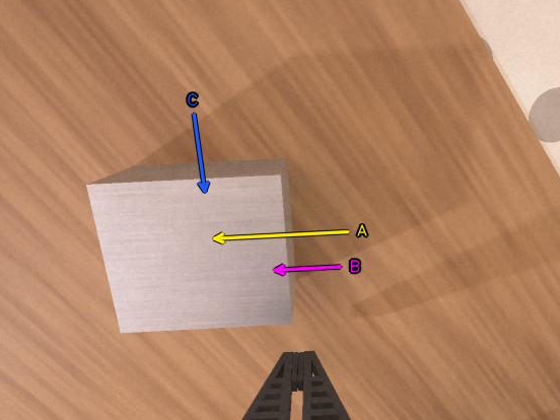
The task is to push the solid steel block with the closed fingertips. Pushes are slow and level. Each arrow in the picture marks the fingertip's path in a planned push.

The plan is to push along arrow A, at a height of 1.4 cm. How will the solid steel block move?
It slides along with almost no turn.

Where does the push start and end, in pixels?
From [347, 231] to [214, 238]
